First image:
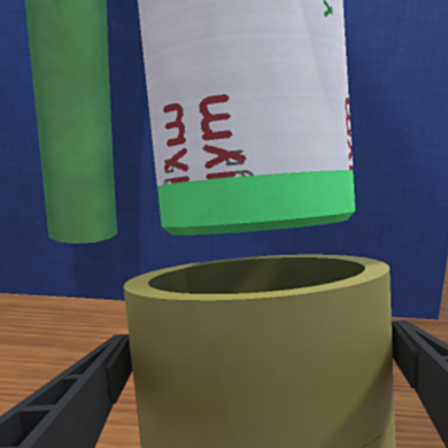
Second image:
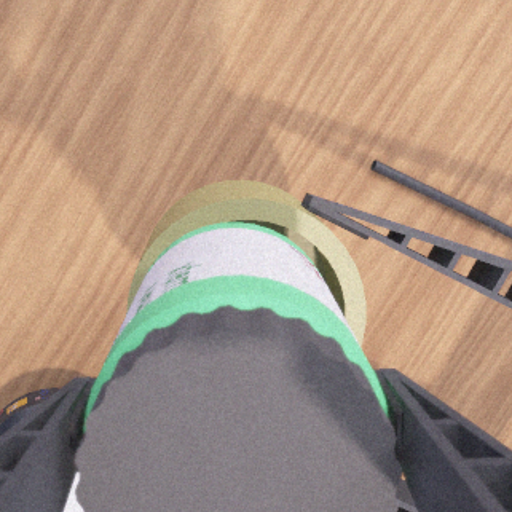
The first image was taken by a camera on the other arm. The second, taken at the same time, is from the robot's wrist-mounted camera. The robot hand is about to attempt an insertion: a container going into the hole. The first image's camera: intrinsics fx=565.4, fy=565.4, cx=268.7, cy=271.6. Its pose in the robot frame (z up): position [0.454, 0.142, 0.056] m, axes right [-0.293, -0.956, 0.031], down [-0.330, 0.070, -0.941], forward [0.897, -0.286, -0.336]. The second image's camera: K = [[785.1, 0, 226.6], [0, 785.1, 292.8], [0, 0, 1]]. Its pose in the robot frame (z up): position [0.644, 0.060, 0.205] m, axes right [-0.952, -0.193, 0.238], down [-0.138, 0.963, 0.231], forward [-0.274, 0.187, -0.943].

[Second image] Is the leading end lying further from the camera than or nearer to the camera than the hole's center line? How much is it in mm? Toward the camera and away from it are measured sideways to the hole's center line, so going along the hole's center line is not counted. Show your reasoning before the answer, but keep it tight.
The second image: leading end at (233,316), hole at (246,318)
The first image: leading end at (259,225), hole at (256,272)
Let g be the gap along the axis, d the offset away from the second image's camera, and s the offset to the right in the second image
s ≈ -3.4 mm
In the second image it looks -1.2 mm out along the axis: 0.27 g + 0.96 d + 0.03 s = -1.2
In the first image it looks 11.8 mm out along the axis: 0.99 g - 0.09 d - 0.12 s = 11.8
Solving: g = 11.1 mm, d = -4.3 mm
Answer: Nearer, 4.3 mm
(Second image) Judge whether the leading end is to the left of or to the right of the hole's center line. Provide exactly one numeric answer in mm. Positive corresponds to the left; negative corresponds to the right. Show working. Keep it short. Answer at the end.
Leading end at (233,316), hole at (246,318)
Gap along the axis ≈ 11.2 mm
Pushed straight in, it lands at (231,305)
Its miss has a component of 12.9 px to the left
Scale that way ≈ 3.73 px/mm
Offset = 12.9 / 3.73 = 3.5 mm
Answer: 3.5
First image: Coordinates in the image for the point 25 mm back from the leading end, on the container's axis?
(250,125)
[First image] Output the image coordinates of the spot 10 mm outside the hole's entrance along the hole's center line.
(254,232)
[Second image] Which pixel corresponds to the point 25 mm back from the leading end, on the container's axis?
(233,345)
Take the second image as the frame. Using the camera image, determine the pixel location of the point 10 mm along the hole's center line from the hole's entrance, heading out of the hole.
(248,328)
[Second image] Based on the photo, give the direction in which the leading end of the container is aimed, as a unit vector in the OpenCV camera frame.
[0.00, -0.23, 0.97]
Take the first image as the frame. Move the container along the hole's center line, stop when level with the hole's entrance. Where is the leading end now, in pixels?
(262,269)
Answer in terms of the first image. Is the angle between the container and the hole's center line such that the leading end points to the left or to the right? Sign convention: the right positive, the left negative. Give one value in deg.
1
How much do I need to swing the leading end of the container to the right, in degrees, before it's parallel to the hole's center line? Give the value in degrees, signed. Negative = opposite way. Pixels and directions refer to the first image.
-1
